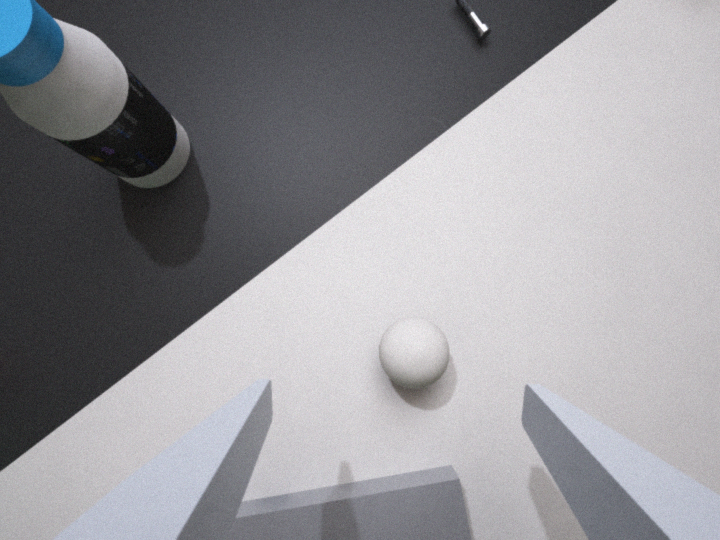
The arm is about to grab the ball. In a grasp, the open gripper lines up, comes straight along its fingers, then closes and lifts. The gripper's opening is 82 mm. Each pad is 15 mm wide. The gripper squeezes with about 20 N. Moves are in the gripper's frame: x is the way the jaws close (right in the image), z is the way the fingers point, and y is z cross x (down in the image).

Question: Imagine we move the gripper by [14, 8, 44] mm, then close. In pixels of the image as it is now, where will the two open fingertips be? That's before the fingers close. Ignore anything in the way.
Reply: [328, 361] and [513, 364]

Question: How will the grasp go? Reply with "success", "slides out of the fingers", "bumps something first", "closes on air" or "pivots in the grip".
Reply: slides out of the fingers

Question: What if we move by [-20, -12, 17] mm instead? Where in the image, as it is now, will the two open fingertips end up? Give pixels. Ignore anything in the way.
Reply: [226, 342] and [450, 346]

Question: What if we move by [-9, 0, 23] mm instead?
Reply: [264, 365] and [477, 369]

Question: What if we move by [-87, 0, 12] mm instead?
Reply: [43, 376] and [267, 380]

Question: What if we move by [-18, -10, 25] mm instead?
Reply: [242, 338] and [453, 341]

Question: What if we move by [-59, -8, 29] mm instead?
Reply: [143, 338] and [347, 341]

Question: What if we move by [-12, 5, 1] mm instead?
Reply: [237, 410] and [484, 415]
